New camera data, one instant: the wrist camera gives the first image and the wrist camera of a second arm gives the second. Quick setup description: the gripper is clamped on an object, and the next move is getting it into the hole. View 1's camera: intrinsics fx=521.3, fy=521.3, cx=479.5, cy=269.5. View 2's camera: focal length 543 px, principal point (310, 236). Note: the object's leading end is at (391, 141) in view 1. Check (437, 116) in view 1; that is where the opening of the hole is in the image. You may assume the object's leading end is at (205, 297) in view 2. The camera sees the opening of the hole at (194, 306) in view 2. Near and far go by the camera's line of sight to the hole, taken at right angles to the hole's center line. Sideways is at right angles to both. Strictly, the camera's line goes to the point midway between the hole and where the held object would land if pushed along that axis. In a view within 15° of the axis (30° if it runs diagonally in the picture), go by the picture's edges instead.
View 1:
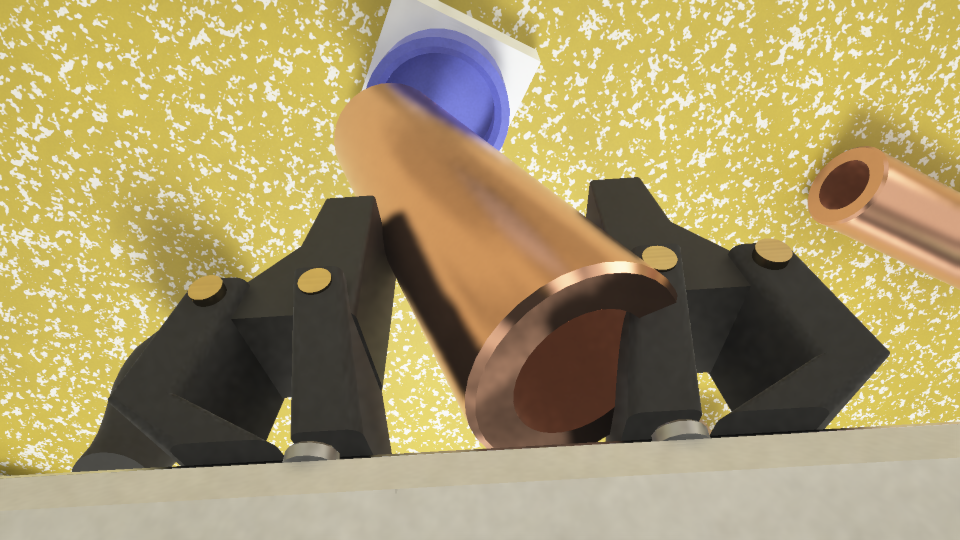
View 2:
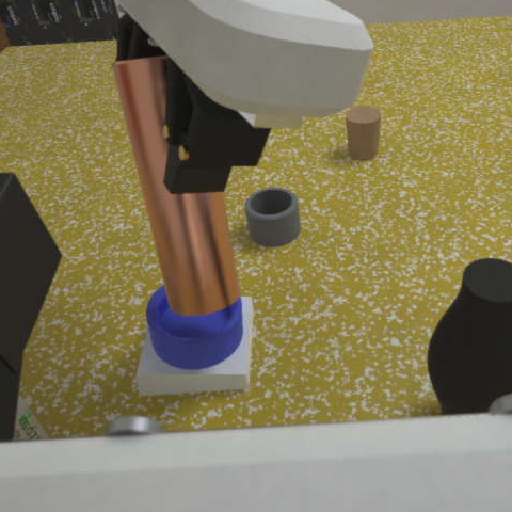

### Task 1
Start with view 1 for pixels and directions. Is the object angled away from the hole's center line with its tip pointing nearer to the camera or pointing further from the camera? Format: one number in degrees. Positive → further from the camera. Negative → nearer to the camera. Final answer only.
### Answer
7.8
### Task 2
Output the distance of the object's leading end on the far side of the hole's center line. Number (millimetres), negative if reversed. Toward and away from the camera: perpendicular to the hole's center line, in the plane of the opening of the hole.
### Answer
6.4
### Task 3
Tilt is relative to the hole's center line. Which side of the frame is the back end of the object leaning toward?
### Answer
Right
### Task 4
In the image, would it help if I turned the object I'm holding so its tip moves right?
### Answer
Yes
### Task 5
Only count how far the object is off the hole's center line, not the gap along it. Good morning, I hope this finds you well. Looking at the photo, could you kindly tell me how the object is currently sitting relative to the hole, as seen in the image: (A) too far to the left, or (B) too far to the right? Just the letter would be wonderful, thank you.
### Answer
A
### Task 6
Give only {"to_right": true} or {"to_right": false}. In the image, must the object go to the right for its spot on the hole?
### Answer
{"to_right": true}
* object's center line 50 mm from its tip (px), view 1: (451, 214)
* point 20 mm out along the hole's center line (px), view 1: (432, 136)
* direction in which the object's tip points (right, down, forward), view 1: [-0.37, -0.49, 0.79]
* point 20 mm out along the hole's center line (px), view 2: (190, 275)
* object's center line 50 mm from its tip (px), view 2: (181, 186)
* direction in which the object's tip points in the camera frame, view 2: [0.12, 0.93, 0.35]
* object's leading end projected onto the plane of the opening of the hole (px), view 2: (207, 322)
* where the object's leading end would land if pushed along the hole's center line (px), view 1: (398, 124)
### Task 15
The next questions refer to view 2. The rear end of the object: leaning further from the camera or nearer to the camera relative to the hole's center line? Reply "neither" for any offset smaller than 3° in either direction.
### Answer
further
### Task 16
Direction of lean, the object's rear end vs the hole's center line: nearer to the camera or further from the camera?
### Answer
further
